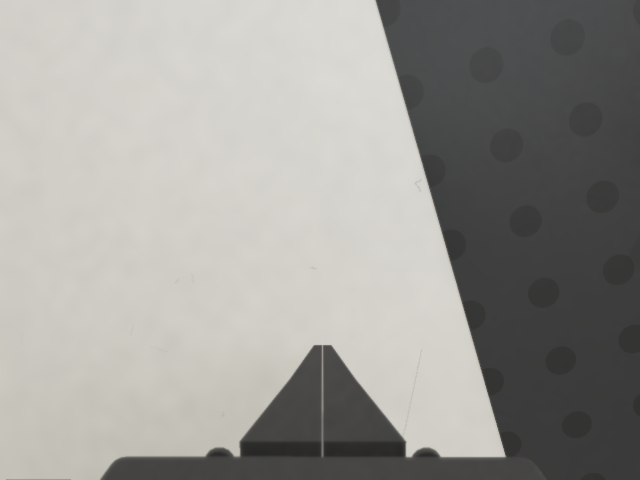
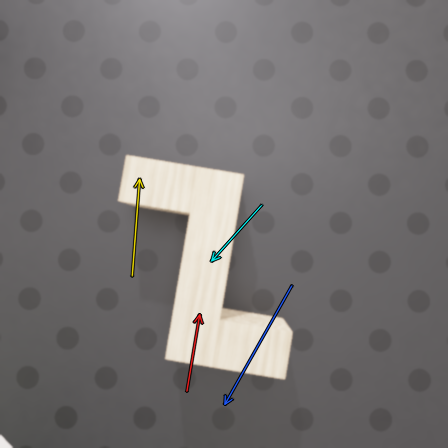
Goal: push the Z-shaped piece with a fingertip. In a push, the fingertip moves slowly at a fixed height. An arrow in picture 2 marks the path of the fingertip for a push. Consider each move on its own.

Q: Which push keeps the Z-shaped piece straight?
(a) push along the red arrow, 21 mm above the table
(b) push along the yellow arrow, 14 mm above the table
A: (a)
